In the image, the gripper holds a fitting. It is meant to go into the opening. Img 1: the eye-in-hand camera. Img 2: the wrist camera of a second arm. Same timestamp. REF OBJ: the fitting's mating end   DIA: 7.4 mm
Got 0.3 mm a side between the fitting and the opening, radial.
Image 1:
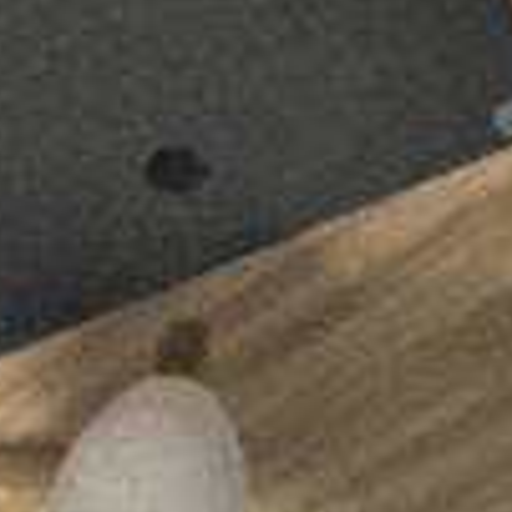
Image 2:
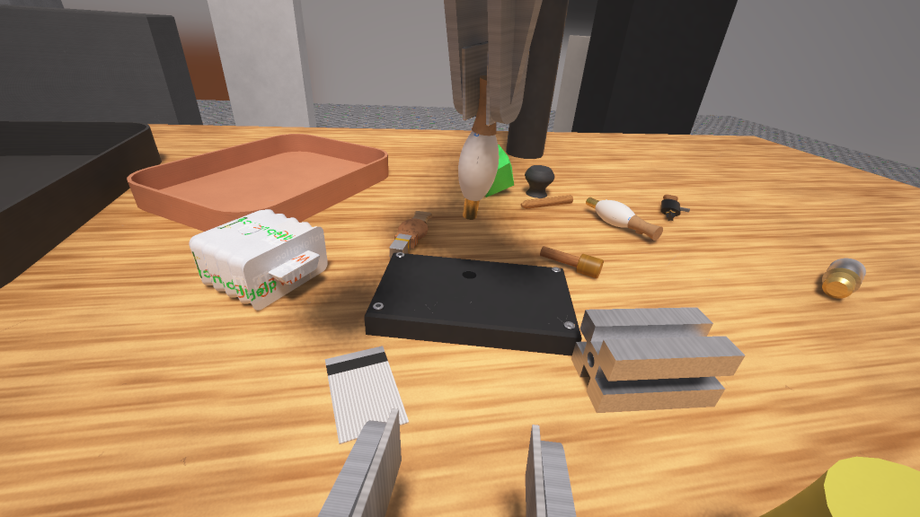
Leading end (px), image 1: (192, 343)
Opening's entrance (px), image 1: (176, 171)
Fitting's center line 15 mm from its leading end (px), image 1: (169, 433)
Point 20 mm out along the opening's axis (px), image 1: (169, 259)
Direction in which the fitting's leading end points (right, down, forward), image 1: [0.24, -0.48, 0.84]
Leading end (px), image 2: (469, 216)
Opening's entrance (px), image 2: (469, 274)
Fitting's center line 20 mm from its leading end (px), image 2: (475, 181)
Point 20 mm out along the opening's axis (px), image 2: (472, 243)
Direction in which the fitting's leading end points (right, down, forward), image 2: [-0.13, 0.79, 0.60]
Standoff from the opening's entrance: 35 mm
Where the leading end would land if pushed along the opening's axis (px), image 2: (465, 272)
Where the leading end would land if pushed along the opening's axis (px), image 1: (201, 176)
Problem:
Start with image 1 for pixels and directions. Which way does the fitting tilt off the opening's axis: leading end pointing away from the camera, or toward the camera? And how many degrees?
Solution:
2.2° away
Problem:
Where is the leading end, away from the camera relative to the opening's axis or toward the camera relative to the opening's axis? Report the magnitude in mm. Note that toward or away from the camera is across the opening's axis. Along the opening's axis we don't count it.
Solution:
0 mm
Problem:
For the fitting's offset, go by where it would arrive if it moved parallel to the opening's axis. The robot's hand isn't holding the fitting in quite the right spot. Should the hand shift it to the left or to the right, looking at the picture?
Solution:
It should shift it to the left.
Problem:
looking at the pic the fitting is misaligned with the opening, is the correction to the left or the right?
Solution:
to the left
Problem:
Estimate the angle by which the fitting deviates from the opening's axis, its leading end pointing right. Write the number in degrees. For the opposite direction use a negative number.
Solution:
6.9
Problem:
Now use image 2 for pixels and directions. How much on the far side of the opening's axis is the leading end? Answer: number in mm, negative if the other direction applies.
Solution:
2
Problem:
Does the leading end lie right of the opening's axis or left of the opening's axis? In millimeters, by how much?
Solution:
3 mm left
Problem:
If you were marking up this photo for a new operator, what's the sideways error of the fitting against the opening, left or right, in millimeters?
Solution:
Left, 3 mm
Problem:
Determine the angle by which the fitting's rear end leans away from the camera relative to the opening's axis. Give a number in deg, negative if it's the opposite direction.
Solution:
-5.6
